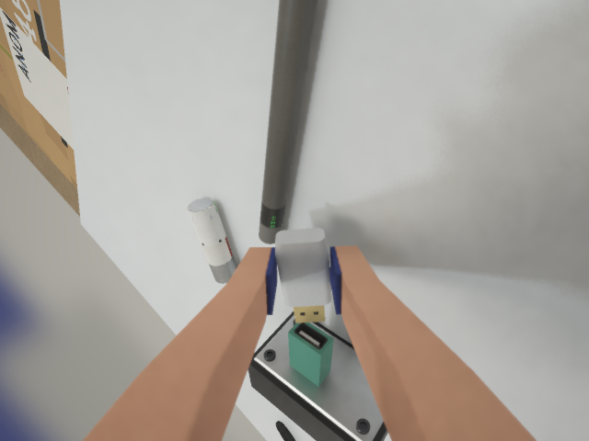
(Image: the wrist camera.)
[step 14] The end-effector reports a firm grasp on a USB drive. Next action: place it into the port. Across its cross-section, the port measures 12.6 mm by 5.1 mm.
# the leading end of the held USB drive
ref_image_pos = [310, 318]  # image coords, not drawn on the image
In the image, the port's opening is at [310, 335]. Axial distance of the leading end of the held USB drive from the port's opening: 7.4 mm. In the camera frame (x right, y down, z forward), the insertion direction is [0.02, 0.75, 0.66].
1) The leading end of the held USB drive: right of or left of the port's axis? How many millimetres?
0 mm
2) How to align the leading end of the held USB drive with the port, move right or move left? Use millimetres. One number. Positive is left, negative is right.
0
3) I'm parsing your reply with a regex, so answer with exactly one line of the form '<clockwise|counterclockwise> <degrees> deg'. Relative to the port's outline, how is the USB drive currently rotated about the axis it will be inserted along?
counterclockwise 37.9 deg
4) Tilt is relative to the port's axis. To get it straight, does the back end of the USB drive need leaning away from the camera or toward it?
Toward the camera
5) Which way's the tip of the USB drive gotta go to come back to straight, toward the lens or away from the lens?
Away
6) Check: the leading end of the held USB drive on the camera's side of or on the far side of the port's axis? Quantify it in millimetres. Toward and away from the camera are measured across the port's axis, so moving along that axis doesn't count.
3 mm to the far side
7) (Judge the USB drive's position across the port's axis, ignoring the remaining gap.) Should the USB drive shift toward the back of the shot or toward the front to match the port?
Toward the front
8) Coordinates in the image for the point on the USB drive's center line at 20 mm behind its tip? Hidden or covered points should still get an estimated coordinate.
[306, 284]
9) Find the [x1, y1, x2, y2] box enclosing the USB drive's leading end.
[295, 312, 325, 323]
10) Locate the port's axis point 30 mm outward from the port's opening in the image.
[311, 290]
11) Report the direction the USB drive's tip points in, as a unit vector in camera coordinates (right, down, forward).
[0.11, 0.79, 0.61]
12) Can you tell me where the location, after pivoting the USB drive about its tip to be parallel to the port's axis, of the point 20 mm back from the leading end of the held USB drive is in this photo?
[311, 287]
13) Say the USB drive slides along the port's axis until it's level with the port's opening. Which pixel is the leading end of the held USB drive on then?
[310, 328]
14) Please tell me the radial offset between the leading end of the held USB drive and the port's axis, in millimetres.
4
